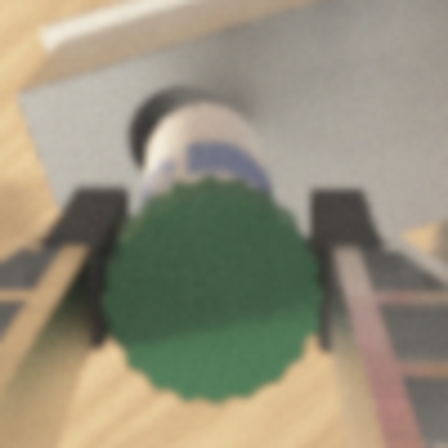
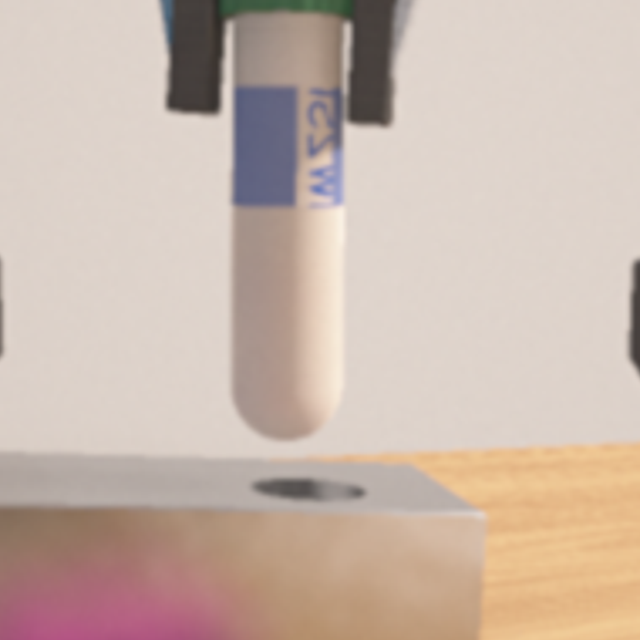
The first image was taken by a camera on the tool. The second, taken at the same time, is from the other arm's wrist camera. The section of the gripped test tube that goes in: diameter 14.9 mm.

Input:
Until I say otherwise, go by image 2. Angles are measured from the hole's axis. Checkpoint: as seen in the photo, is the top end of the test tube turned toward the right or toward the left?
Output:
left
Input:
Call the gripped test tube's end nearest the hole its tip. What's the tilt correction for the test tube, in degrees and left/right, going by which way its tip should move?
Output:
3° left
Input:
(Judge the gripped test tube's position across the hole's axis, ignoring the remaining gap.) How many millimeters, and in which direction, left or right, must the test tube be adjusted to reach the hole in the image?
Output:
3.5 mm, right
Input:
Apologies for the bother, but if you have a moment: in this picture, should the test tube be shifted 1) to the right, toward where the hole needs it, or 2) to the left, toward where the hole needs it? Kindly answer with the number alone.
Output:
1
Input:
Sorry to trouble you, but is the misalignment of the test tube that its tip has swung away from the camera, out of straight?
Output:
Yes
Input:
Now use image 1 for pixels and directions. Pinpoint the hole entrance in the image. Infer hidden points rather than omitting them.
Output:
(182, 138)
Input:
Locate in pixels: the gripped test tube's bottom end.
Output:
(204, 148)
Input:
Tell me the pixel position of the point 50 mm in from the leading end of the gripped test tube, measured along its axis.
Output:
(211, 254)
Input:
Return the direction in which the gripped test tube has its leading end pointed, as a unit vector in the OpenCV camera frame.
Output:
[-0.07, -0.15, 0.99]
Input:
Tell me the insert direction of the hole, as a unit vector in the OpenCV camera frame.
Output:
[-0.02, -0.23, 0.97]
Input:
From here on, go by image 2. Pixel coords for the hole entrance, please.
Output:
(308, 489)
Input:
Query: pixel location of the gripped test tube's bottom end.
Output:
(285, 439)
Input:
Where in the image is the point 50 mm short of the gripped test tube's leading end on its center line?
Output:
(288, 66)
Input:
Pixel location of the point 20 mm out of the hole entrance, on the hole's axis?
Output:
(318, 338)
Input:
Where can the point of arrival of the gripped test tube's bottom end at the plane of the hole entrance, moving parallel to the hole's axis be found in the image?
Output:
(282, 487)
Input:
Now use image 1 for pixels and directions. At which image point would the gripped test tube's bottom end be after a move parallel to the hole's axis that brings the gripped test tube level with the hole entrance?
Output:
(206, 136)
